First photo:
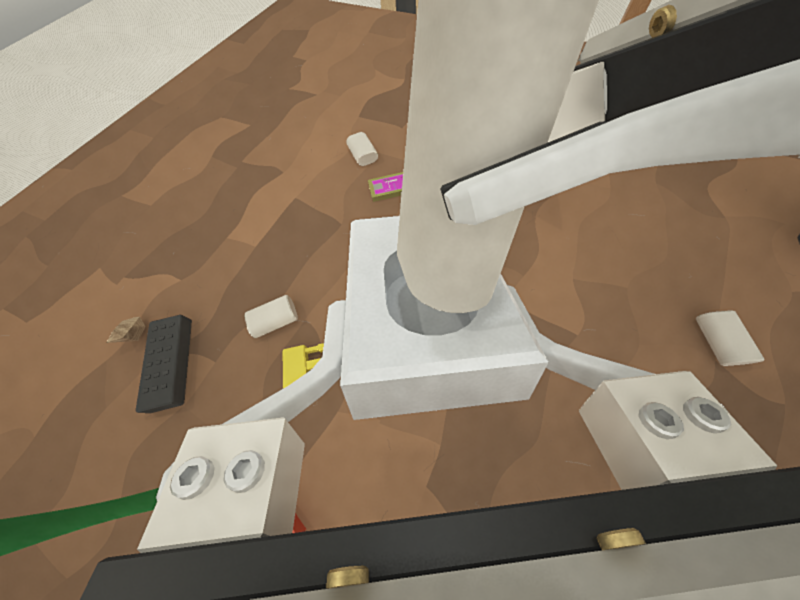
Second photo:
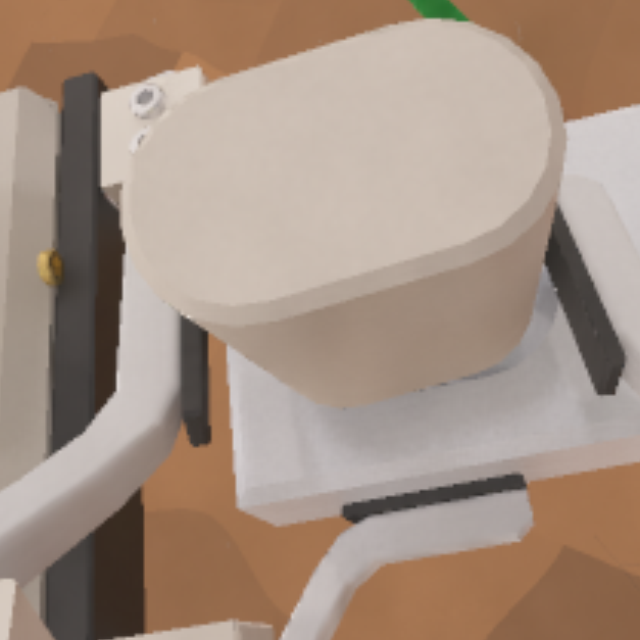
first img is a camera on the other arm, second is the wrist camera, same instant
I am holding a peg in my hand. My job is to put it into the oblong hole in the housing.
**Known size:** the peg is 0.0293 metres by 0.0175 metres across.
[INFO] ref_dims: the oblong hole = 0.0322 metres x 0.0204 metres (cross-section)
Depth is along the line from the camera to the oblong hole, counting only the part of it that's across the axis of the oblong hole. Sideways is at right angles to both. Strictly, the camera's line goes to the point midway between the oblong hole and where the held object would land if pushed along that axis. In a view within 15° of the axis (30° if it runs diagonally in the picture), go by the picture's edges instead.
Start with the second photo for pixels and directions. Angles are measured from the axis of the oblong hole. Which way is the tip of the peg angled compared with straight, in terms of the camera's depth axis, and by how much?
Away from the camera, 9.1°

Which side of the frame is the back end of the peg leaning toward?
Right

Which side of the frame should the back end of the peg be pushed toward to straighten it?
Left

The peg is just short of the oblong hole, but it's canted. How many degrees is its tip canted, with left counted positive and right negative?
+1.7°

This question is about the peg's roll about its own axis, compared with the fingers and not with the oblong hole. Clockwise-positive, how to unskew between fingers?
+7.3°

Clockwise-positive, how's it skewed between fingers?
-7.3°

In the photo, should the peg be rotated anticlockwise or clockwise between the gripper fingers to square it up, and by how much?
It should be rotated 7.3° clockwise between the fingers.

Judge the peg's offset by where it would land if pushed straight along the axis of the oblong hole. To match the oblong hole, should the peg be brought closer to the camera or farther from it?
Farther

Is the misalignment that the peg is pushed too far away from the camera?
No

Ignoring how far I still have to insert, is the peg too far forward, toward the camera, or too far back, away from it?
It's too far forward.

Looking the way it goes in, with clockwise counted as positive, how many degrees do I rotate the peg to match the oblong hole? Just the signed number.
+5.6

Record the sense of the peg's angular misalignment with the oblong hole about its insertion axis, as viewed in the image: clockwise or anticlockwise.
anticlockwise

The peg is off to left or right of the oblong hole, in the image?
Left

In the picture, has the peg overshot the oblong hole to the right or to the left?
It has overshot to the left.

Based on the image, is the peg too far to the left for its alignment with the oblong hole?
Yes
